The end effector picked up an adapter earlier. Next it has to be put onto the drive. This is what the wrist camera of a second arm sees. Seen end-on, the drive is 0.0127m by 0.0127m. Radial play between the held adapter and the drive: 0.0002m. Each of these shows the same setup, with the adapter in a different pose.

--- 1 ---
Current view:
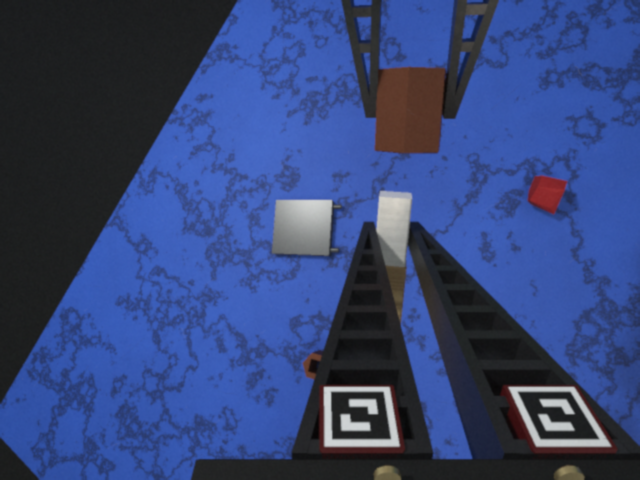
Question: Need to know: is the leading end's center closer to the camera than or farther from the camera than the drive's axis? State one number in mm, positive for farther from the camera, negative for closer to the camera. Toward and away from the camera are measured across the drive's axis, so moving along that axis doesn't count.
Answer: +5.9
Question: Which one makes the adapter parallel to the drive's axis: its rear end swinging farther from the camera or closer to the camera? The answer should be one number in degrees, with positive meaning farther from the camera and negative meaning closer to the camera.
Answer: -0.7
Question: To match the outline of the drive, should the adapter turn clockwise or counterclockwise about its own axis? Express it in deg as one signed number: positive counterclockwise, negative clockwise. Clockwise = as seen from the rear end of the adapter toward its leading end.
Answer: -22.5
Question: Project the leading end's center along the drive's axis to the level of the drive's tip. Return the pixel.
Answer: (403, 192)
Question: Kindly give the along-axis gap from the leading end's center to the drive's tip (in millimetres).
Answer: 17.0 mm

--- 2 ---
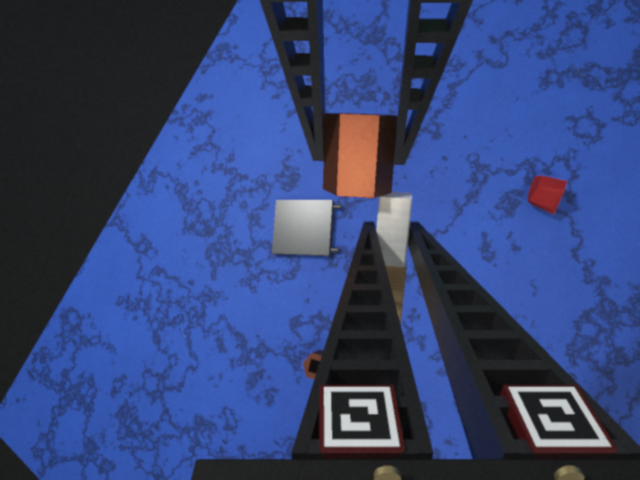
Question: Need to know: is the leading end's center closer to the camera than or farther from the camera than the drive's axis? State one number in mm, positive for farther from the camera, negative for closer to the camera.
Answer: +0.4
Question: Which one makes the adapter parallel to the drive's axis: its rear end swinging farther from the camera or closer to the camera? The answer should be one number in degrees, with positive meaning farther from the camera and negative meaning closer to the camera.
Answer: -0.1
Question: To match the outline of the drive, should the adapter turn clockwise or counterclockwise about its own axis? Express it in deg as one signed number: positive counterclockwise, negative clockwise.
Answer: -1.9
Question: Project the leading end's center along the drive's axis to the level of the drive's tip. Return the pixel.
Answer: (356, 192)
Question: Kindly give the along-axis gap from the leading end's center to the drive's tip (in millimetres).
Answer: 0.3 mm

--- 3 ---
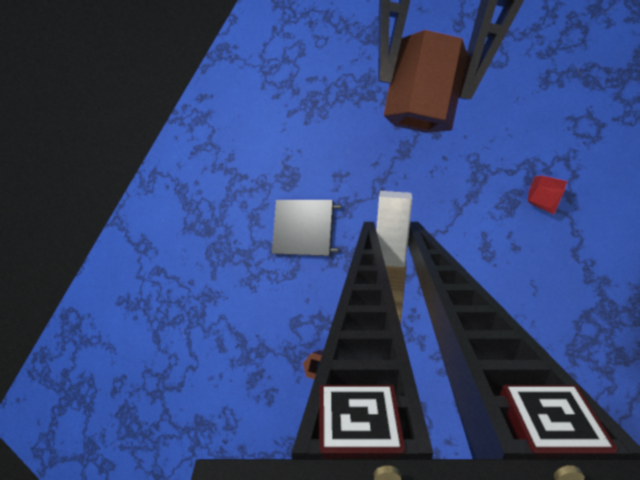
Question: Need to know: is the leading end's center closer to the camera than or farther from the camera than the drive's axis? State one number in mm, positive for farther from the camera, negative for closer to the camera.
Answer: +6.3
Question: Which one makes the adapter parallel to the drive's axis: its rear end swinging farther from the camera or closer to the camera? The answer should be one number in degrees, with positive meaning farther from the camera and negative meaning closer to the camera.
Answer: -16.4
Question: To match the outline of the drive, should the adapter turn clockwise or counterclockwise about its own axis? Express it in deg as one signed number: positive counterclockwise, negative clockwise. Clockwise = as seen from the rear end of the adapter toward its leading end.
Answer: -10.5
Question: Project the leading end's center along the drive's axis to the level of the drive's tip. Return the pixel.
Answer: (410, 193)
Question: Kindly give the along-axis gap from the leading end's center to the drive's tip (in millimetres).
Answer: 27.6 mm

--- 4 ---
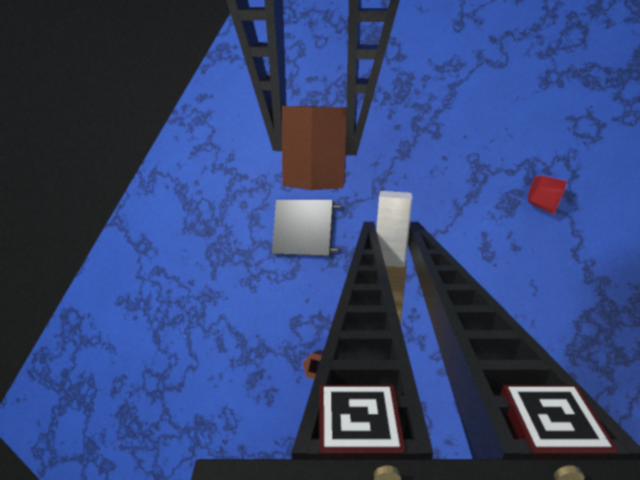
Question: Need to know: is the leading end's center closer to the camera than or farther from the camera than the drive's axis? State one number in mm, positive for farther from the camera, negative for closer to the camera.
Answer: +1.6
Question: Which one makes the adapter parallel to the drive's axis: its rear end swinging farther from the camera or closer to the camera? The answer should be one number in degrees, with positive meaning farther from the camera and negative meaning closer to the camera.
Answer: +0.3
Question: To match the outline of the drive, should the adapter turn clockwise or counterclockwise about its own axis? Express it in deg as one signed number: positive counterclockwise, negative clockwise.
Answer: +26.2
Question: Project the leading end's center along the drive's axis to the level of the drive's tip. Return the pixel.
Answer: (314, 189)
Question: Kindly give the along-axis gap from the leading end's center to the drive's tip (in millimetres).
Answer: 2.3 mm

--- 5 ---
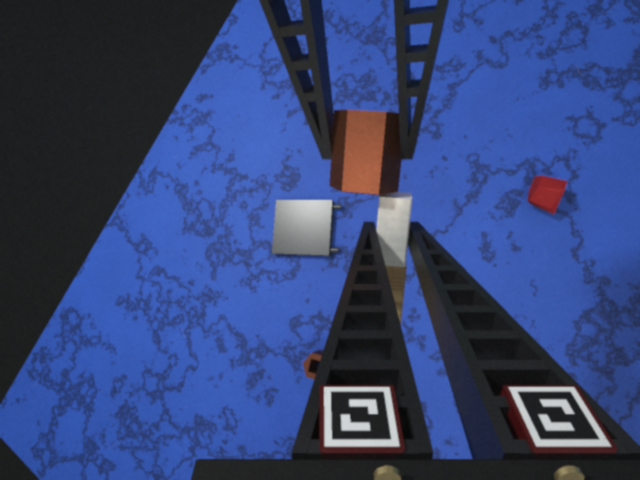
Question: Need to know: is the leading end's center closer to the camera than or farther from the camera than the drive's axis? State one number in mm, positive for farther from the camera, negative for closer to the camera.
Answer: +0.6
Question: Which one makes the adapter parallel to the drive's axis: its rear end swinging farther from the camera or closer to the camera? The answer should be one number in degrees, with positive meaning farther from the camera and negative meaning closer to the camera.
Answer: -2.4
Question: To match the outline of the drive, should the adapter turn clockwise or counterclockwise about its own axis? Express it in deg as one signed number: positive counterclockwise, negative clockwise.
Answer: +1.9
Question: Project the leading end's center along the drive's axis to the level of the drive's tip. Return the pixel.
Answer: (363, 192)
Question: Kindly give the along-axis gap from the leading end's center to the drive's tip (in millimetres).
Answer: 1.3 mm

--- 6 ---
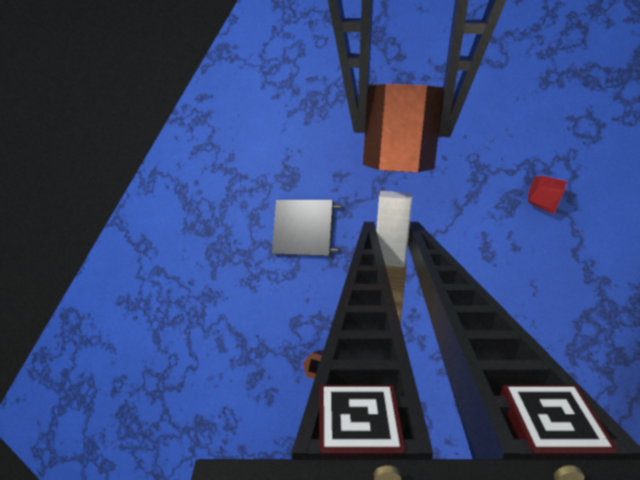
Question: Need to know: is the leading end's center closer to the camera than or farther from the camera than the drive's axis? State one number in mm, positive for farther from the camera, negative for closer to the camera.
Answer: 0.0
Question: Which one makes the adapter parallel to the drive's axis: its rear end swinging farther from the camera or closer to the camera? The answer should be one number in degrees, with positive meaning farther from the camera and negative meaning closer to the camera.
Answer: 0.0
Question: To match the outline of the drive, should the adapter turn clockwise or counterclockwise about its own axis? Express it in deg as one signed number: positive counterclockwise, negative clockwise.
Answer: 0.0
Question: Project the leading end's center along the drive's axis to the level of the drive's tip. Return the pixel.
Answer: (395, 194)
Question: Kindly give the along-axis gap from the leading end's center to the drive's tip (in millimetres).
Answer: 10.9 mm

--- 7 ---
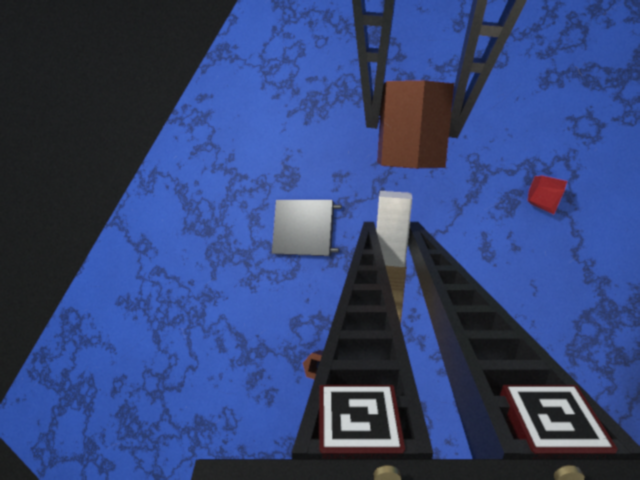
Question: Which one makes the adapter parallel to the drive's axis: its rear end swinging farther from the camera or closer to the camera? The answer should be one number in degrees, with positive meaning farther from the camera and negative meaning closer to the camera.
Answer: -2.6
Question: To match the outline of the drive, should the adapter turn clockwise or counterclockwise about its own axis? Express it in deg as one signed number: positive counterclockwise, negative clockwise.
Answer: +21.4
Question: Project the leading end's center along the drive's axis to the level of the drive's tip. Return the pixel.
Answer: (406, 195)
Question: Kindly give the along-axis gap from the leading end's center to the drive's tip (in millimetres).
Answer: 11.9 mm

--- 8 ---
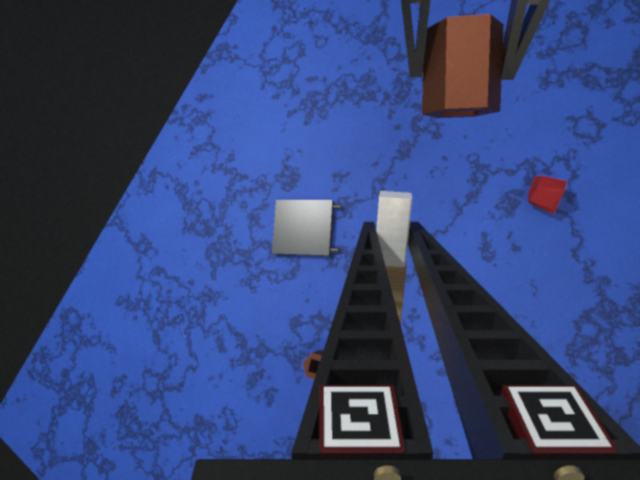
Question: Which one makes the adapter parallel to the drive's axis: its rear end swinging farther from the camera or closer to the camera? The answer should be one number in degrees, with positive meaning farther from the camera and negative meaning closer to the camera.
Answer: -8.0
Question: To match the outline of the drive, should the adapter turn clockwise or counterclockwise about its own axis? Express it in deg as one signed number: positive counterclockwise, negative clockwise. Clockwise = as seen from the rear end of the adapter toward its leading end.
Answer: 0.0
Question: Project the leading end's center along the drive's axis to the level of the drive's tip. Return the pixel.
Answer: (449, 198)
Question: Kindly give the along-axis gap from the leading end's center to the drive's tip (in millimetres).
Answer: 32.1 mm
